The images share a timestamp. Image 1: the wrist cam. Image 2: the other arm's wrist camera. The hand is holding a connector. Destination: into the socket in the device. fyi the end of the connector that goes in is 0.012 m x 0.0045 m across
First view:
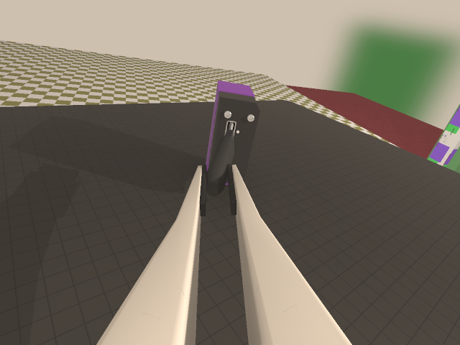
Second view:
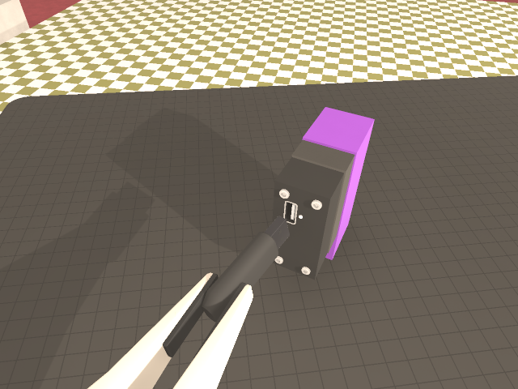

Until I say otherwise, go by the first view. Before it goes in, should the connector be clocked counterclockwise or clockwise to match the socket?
clockwise
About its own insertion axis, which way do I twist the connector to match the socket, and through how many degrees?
Clockwise, through 9.9 degrees.
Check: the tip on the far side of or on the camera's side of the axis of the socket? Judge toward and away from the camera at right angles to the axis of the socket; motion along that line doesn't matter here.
Far side
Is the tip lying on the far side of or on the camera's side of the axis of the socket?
Far side
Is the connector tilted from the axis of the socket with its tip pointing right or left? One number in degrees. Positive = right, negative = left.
14.1
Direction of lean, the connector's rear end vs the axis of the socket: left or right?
Left
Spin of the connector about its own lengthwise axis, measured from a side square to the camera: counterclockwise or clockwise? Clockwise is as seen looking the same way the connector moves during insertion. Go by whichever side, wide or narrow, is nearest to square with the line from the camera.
Counterclockwise
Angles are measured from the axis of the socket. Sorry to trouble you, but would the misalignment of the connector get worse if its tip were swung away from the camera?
No
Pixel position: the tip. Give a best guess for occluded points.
[230, 137]
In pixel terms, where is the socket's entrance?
[230, 130]
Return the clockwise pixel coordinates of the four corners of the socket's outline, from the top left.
[228, 121], [235, 122], [232, 139], [224, 138]
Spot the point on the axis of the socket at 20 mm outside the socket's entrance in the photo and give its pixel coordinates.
[231, 142]
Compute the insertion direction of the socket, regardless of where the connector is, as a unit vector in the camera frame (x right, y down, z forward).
[-0.05, -0.50, 0.86]
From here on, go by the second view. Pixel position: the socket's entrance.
[290, 212]
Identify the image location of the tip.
[284, 225]
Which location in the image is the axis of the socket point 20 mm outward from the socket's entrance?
[272, 241]
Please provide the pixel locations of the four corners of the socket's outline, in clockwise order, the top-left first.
[286, 201], [296, 205], [294, 223], [284, 220]
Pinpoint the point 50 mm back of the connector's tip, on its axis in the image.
[214, 308]
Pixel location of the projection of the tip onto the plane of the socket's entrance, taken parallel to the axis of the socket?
[290, 216]
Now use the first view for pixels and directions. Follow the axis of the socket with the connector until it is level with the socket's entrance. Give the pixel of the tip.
[229, 133]
